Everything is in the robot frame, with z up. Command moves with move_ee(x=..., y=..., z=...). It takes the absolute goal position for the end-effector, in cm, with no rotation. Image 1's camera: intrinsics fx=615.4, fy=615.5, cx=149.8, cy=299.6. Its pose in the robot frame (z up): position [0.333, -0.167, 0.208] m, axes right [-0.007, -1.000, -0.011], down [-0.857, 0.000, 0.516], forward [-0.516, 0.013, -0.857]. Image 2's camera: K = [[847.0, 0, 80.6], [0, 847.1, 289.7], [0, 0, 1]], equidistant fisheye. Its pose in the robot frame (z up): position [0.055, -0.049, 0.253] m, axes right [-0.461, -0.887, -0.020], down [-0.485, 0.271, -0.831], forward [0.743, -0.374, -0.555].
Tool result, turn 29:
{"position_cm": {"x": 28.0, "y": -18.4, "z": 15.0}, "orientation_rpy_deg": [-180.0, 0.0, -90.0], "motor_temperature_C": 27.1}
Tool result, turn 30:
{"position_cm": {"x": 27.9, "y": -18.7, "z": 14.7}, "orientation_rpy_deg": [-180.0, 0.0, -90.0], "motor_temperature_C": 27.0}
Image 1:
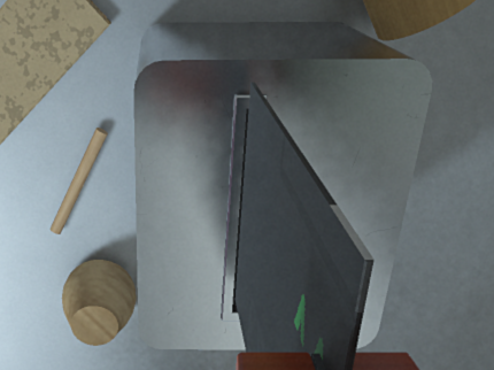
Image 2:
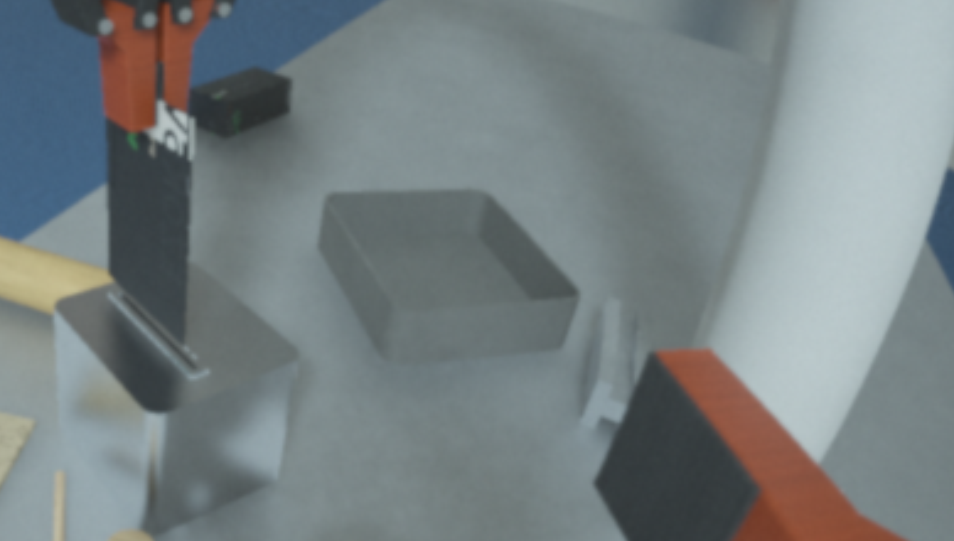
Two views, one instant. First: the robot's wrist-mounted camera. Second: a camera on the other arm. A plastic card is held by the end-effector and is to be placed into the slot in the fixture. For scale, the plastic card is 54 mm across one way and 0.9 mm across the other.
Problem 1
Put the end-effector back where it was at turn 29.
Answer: move_ee(x=28.0, y=-18.4, z=15.0)
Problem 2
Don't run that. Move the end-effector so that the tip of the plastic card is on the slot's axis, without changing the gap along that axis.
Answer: move_ee(x=27.2, y=-18.8, z=14.7)
